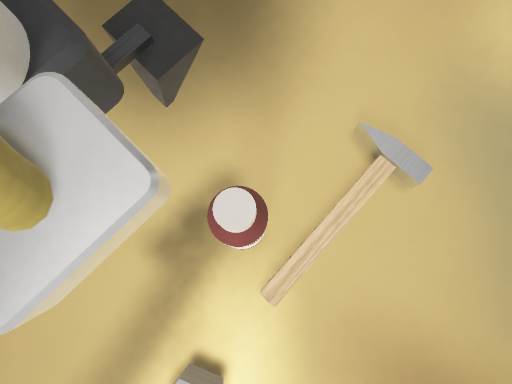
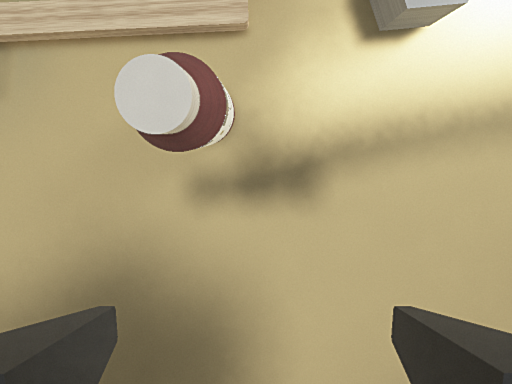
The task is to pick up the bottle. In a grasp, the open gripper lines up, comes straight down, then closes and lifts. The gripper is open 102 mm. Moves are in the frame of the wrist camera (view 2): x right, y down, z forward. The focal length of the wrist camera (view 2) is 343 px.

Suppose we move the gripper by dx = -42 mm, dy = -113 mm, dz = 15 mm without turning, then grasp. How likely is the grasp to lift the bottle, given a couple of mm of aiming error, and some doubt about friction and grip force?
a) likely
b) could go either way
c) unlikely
c

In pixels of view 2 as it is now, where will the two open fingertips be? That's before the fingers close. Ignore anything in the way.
[30, 36] and [277, 36]

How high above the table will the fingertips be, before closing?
98 mm
